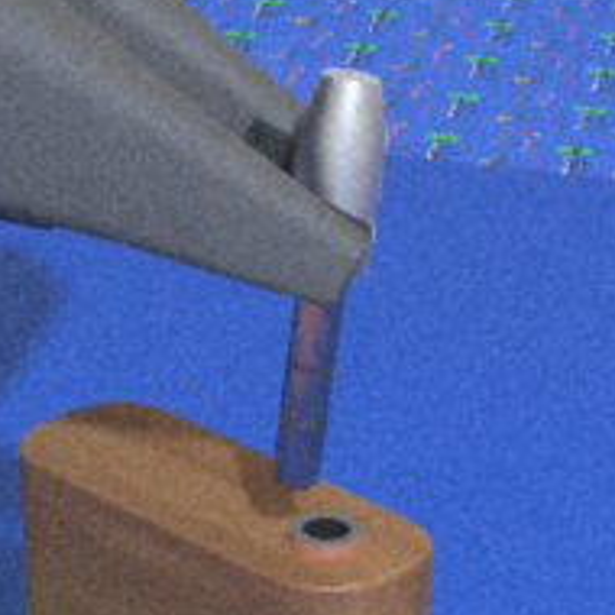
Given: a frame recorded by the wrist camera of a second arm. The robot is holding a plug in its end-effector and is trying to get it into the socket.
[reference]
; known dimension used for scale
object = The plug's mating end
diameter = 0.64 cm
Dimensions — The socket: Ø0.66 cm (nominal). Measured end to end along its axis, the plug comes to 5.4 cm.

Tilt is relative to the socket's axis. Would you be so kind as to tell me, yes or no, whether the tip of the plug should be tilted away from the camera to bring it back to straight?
Yes
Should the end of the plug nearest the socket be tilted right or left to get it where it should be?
right
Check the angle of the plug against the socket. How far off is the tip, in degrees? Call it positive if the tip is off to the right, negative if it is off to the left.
-7°
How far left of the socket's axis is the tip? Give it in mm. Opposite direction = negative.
+4.4
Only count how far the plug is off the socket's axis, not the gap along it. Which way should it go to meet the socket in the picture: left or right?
Right
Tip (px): [293, 484]
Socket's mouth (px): [325, 529]
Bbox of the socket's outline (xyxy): [301, 518, 350, 540]
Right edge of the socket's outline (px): [350, 529]
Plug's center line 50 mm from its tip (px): [345, 111]
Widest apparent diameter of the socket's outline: 49 px
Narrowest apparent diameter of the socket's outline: 22 px
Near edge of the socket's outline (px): [325, 540]
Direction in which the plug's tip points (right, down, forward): [-0.17, 0.89, 0.42]
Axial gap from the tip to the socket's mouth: 6.4 mm
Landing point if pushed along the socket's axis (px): [293, 527]
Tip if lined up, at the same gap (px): [326, 486]
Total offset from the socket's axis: 4.4 mm
